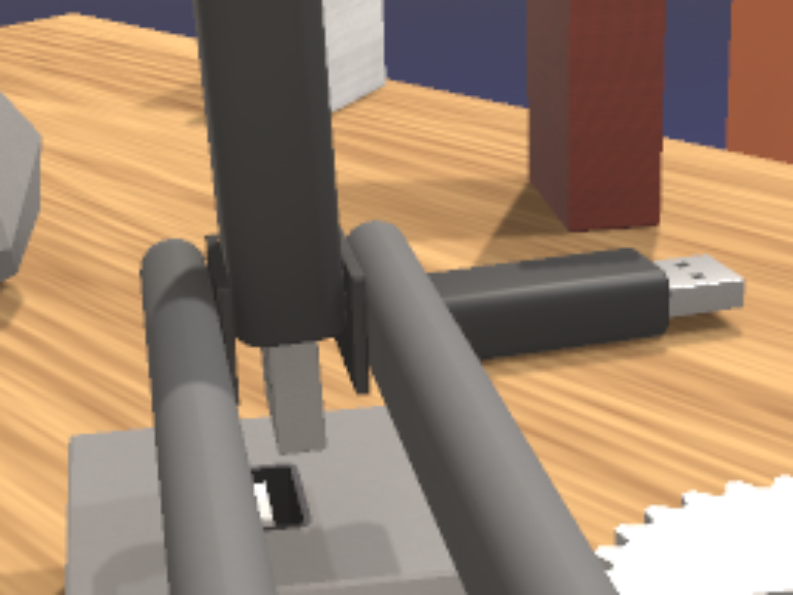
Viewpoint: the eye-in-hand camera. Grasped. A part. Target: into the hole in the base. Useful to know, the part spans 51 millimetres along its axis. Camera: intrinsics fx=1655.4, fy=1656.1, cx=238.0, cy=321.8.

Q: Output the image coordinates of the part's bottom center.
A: (295, 421)

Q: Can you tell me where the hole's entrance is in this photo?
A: (271, 496)

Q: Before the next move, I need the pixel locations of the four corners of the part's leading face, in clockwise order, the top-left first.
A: (265, 394), (310, 388), (327, 450), (279, 457)

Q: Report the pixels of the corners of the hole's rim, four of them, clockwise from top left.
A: (239, 471), (289, 466), (305, 523), (251, 528)

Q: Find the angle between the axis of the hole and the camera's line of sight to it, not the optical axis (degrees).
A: 63

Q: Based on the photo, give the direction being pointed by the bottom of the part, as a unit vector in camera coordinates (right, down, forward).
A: [0.10, 0.89, 0.45]

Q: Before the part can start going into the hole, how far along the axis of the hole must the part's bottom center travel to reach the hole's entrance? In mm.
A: 9.0 mm

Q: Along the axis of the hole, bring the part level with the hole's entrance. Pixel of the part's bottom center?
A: (300, 506)

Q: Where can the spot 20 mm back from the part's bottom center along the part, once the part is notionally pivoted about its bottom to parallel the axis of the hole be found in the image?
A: (283, 221)

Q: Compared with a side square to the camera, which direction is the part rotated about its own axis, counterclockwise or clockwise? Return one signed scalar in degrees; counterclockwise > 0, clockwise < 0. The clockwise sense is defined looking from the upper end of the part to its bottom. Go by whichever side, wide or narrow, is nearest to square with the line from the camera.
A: 4

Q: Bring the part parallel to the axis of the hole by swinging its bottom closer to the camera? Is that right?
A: Yes

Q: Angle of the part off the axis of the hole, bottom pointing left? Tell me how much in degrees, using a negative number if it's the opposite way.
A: -2

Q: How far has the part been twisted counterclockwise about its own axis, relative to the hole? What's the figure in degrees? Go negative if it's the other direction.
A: 0

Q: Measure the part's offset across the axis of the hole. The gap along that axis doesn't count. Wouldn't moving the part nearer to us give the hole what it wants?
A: No
